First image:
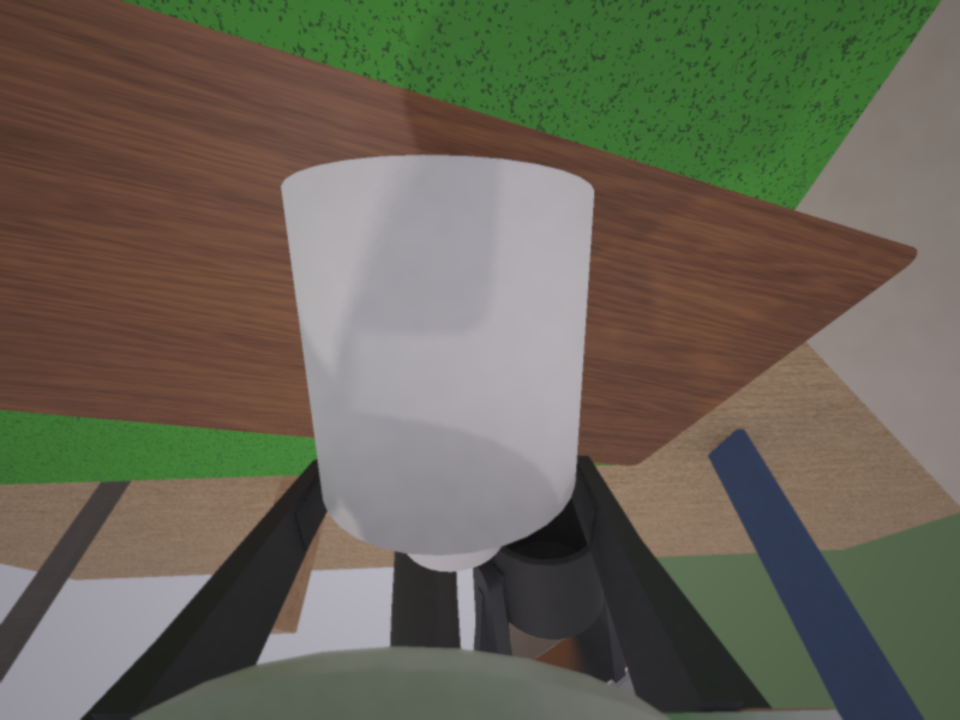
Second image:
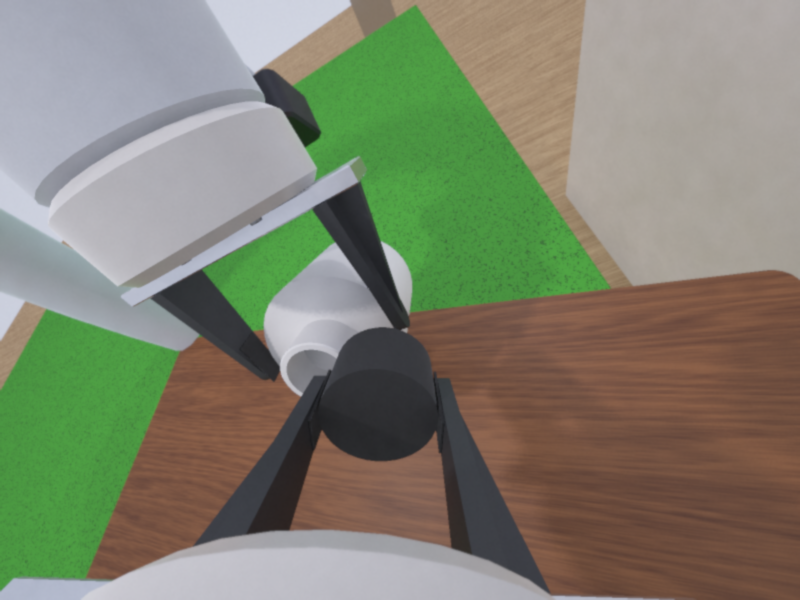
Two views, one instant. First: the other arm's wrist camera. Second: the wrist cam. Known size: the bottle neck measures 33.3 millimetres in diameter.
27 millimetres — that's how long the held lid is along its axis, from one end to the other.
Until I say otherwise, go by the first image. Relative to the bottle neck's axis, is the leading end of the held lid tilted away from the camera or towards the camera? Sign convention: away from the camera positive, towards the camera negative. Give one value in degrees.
1
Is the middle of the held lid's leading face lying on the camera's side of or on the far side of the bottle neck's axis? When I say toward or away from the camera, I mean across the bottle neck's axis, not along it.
far side
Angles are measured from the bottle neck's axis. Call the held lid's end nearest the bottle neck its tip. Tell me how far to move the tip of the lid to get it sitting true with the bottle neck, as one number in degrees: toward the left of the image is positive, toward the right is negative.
-5°
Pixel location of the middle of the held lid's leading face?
(542, 520)
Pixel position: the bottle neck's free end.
(454, 530)
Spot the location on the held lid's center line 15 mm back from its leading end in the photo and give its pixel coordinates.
(544, 557)
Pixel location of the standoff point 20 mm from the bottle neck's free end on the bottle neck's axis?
(455, 580)
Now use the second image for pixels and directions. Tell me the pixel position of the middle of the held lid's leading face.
(383, 368)
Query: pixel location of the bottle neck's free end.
(317, 375)
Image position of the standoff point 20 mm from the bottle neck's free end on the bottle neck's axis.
(298, 412)
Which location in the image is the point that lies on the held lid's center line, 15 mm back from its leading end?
(380, 394)
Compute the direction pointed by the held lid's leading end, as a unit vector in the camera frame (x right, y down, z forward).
[0.02, -0.38, 0.92]
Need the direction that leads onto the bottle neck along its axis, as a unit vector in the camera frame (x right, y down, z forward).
[0.09, -0.44, 0.89]
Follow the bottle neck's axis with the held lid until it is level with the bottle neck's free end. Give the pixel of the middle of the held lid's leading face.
(384, 365)
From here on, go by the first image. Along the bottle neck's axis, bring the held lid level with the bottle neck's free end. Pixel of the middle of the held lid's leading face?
(542, 515)
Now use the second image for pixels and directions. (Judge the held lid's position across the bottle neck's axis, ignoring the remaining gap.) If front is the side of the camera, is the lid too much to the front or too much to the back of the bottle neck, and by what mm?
Too much to the front, 17.0 mm.
